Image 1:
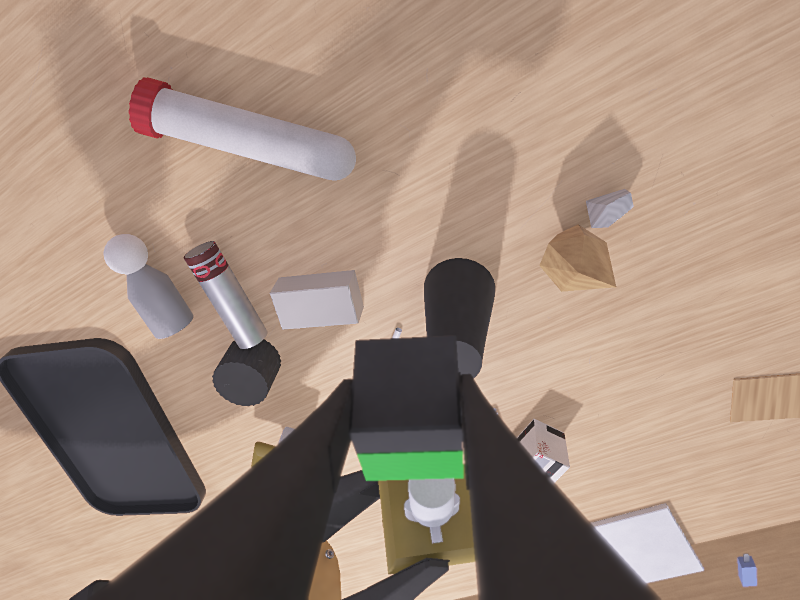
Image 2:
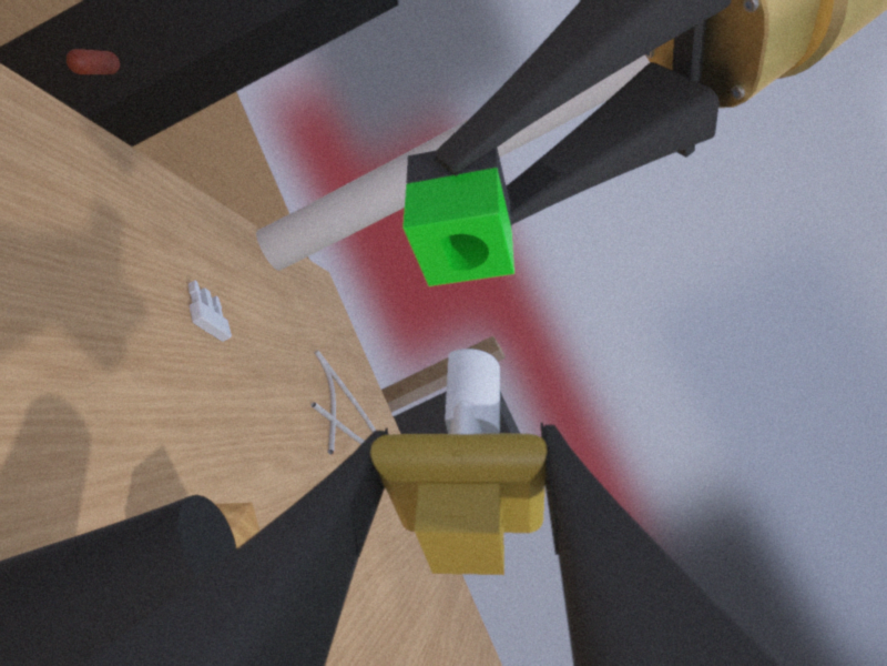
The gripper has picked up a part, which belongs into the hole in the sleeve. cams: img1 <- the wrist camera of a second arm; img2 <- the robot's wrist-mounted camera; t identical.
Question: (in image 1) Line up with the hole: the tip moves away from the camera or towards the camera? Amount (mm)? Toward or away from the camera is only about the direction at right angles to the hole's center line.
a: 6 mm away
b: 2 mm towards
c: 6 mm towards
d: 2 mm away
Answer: d
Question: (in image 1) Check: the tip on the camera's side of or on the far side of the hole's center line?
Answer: Camera's side
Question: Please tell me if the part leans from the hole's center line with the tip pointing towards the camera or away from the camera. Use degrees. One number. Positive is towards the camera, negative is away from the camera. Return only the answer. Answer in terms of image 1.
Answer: 2
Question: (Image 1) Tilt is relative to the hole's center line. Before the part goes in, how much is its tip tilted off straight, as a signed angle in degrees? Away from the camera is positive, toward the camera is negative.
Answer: -2°
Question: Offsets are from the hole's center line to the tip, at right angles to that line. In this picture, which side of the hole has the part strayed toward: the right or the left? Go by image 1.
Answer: It has strayed toward the right.
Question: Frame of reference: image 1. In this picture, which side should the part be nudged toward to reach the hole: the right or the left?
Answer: It should be nudged toward the left.
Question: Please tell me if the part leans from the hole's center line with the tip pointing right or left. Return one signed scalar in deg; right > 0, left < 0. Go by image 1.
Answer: 3
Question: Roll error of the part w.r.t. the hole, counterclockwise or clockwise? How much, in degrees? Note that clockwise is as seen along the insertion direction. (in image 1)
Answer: 8 degrees clockwise
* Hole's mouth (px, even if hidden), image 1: [414, 434]
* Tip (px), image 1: [431, 485]
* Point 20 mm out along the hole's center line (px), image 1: [418, 460]
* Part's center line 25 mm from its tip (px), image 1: [432, 507]
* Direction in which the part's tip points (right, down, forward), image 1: [-0.05, -0.62, -0.78]
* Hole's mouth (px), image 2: [461, 252]
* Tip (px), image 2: [468, 365]
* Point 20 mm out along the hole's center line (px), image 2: [461, 304]
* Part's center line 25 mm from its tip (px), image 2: [466, 446]
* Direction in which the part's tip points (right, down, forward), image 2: [0.05, -0.80, 0.60]
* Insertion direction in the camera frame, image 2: [0.02, -0.82, 0.57]
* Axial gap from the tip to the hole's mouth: 39 mm
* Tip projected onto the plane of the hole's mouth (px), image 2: [467, 258]
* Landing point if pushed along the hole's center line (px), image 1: [424, 438]
